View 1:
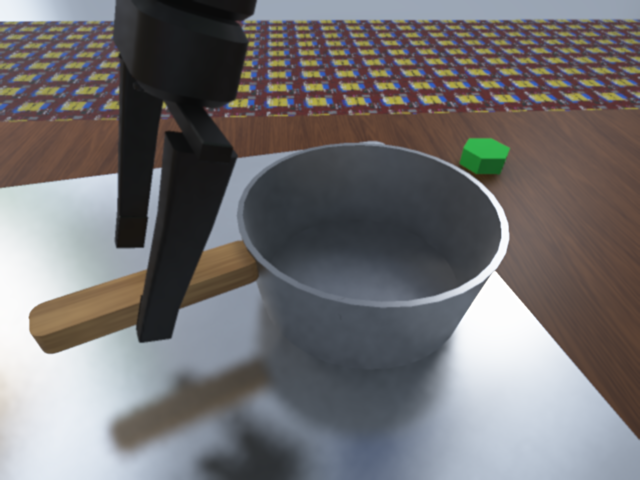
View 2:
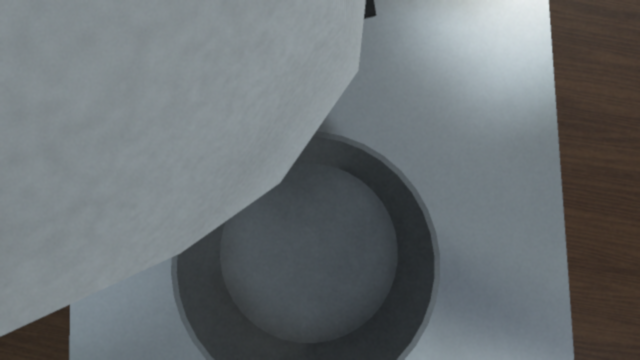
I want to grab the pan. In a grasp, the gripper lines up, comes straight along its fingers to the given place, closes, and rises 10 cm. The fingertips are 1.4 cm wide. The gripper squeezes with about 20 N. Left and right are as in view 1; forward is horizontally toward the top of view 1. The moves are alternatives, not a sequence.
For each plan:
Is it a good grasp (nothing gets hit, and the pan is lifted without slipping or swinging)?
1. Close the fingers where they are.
No.
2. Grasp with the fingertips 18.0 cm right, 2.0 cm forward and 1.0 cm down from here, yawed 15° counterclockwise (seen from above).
No.
